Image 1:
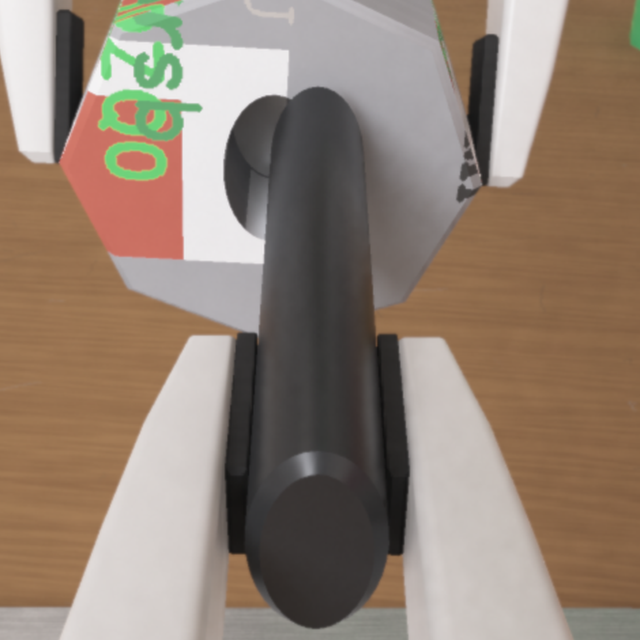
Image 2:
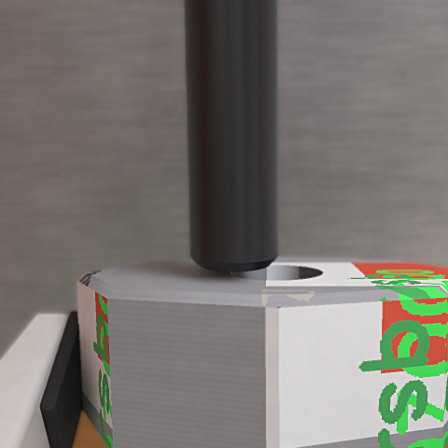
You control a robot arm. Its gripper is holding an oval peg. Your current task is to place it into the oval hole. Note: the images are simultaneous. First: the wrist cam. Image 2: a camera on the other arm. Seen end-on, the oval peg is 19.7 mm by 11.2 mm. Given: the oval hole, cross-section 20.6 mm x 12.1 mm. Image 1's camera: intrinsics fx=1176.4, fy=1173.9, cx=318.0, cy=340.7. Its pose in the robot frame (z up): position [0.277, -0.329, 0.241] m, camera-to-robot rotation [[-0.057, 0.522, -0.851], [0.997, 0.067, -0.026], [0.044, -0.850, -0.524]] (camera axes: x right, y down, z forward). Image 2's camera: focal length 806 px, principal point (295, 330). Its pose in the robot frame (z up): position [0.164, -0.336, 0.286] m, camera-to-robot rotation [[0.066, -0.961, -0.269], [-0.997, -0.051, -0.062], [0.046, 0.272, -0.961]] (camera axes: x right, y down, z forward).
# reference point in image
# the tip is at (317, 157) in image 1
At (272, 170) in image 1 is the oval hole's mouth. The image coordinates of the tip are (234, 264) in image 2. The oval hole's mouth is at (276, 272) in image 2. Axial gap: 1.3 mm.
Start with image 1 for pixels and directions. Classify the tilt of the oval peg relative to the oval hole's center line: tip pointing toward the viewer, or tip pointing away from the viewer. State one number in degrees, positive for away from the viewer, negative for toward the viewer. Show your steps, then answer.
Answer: Tip at (317, 157)
50 mm back along its center line: (317, 431)
If it were straight, that would be at (316, 436)
The difference has a component of 5.3 px toward the viewer
At about 8.52 px/mm, that's 5.3 / 8.52 = 0.6 mm
Its back end leans asin(0.6 / 50) = 1° that way, so its tip points away from the viewer
Answer: 1

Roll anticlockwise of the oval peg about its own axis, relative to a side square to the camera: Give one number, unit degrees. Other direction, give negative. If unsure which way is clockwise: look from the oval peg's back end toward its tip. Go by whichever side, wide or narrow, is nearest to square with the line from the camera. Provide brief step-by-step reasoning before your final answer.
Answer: Across its tip, its midline runs from (280, 157) to (353, 158)
Square to the camera, that would run from (280, 157) to (353, 157)
So it's rolled about 1° clockwise
Answer: -1

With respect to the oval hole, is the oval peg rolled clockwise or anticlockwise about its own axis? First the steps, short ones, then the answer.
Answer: Across its tip, its midline runs from (280, 157) to (353, 158)
Matched to the oval hole, that would run from (280, 155) to (353, 159)
So it's rolled about 3° anticlockwise
Answer: anticlockwise

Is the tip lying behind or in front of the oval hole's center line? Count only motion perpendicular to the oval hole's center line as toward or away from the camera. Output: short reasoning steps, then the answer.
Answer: Image 1: tip at (317, 157), oval hole at (272, 170)
Image 2: tip at (234, 264), oval hole at (276, 272)
Let g be the gap along the axis, d the offset away from image 1's camera, and s the offset to the right in image 1
s ≈ 5.4 mm
In image 1 it looks -2.0 mm out along the axis: 0.49 g + 0.87 d - 0.03 s = -2.0
In image 2 it looks 1.0 mm out along the axis: 1.0 g + 0.1 d = 1.0
Solving: g = 1.3 mm, d = -2.8 mm
Answer: in front
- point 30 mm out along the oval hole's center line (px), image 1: (262, 315)
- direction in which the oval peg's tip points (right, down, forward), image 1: [0.00, -0.60, 0.80]
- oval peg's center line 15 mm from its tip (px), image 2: (232, 143)
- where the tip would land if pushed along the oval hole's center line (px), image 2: (234, 274)
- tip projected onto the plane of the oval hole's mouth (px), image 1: (317, 152)

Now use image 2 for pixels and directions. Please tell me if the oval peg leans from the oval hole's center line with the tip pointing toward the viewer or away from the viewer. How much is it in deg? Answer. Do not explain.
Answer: away, 1°
